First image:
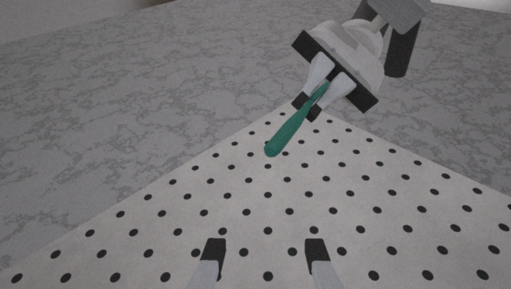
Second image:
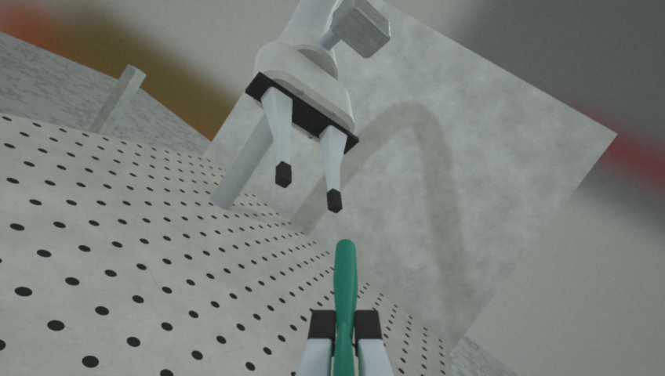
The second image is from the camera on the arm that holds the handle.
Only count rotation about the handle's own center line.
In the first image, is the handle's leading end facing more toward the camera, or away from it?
Toward

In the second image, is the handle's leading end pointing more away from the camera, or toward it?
Away

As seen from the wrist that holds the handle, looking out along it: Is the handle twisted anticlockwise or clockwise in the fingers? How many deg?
Anticlockwise, 2.7 degrees

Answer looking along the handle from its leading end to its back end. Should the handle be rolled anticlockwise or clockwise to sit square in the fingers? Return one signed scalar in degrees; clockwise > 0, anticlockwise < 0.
-2.7
